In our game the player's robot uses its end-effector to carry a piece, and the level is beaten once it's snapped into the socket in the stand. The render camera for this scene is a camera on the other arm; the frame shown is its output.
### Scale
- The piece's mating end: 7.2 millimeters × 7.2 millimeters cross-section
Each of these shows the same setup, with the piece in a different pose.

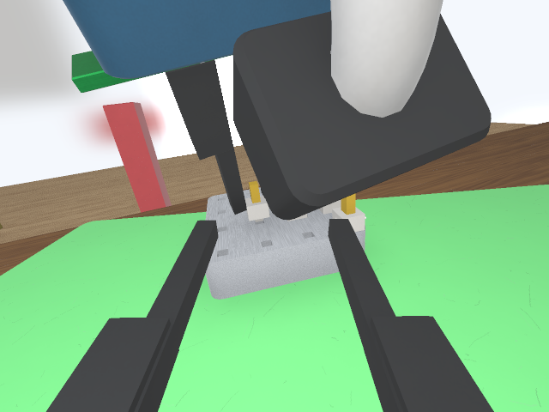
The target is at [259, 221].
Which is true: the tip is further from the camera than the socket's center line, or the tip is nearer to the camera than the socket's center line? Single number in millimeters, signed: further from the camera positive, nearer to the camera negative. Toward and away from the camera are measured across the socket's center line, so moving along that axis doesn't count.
+0.1
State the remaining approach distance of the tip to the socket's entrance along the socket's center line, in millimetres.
2.1 mm

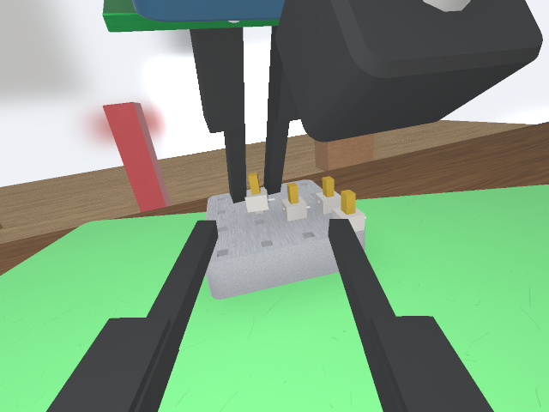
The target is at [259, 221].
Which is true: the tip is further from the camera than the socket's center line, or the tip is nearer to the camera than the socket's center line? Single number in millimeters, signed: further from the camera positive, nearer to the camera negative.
-0.5
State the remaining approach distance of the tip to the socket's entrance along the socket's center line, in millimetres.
9.5 mm

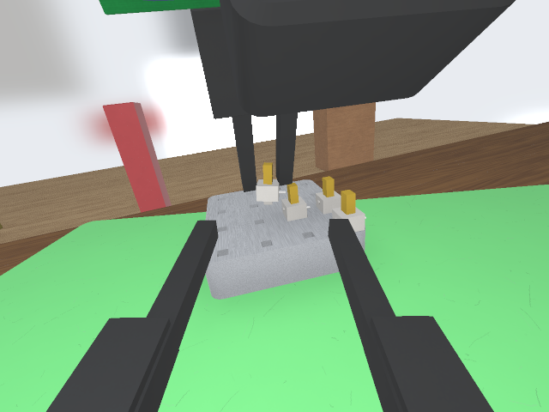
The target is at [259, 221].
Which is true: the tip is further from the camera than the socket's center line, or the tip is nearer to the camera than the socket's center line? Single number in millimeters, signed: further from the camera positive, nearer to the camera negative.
-1.4
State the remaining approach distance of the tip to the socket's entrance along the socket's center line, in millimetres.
17.1 mm

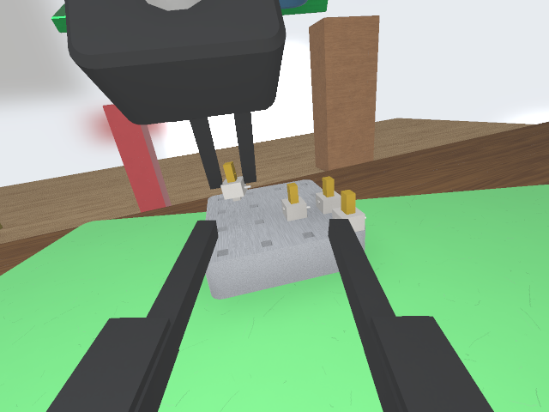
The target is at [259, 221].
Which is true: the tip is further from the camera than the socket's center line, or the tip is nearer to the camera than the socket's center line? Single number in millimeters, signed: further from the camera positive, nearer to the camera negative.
+17.6
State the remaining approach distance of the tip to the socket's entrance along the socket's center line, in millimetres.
17.7 mm

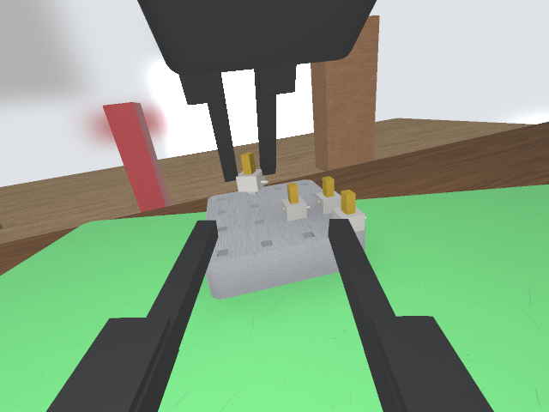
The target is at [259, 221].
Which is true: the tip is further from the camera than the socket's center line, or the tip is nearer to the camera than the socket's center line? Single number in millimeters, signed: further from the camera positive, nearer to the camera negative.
+4.5
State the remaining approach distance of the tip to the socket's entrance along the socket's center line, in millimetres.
26.1 mm
